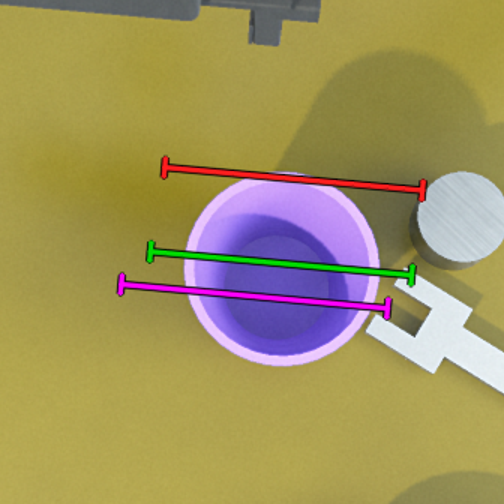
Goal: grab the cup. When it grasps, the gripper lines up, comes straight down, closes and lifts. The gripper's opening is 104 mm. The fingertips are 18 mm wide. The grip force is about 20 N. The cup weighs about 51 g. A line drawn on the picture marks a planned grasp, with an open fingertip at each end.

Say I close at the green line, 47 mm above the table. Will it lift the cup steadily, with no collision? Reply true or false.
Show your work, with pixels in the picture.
Open fingertips: (150, 251) and (411, 275)
Way in: clear.
The fingers overlap it by 27 mm from their tips.
Width at the pads: 71 mm
Once gripped, the pads press on it about 10° from head-on.
Weight: about 51 g
Center of mass: (278, 279), 5 mm horizontally from the middle of where it's gripped
The pads can hold that.
Answer: true
